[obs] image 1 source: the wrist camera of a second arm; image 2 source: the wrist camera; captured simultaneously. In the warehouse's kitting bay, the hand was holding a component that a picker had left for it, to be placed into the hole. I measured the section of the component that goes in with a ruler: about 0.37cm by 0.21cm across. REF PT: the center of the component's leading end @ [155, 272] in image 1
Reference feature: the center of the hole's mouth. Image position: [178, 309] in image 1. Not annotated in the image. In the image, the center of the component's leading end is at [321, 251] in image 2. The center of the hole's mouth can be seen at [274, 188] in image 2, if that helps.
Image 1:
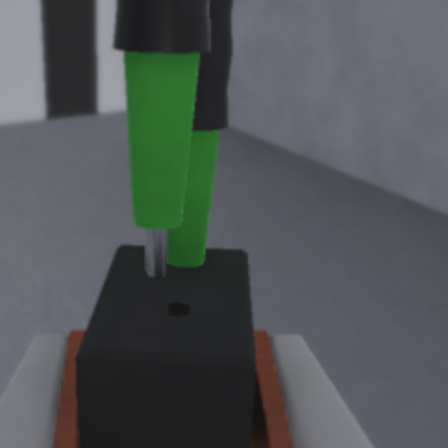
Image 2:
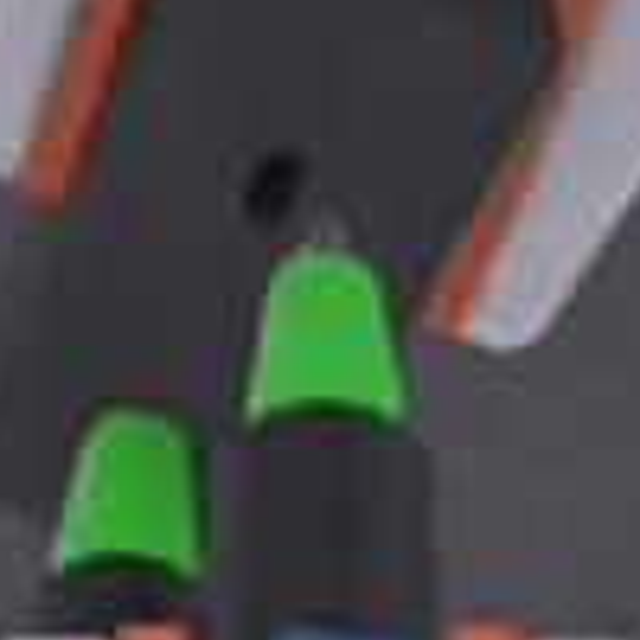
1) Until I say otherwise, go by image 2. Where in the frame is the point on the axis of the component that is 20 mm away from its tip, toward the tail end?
[320, 471]

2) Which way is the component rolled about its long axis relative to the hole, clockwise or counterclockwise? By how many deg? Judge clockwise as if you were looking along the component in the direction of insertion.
15° counterclockwise

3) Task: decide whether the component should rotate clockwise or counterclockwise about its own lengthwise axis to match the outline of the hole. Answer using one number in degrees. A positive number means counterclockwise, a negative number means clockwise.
-15

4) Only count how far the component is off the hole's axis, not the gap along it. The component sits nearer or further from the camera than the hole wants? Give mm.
Further, 1.4 mm.

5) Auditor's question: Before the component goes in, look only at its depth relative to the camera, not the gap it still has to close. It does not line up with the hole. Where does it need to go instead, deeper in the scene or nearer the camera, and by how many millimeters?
Nearer the camera, 1.4 mm

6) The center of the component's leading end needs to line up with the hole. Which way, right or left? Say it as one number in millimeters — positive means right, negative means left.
-2.3

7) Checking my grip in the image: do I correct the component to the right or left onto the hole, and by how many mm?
Left, 2.3 mm

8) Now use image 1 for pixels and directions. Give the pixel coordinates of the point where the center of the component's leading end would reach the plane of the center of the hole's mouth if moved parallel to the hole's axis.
[155, 307]

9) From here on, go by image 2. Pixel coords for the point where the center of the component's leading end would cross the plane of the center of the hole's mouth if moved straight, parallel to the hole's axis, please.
[321, 214]

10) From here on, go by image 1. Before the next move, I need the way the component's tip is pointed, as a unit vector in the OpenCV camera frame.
[-0.02, 0.91, 0.41]

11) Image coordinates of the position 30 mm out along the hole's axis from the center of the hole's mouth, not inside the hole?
[187, 22]

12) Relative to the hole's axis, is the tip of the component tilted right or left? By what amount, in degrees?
0°
